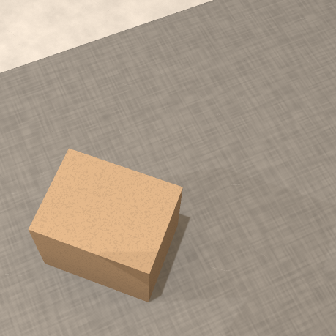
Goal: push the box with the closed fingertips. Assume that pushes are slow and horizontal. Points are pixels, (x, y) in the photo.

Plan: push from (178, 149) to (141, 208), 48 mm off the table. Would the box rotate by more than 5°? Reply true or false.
true
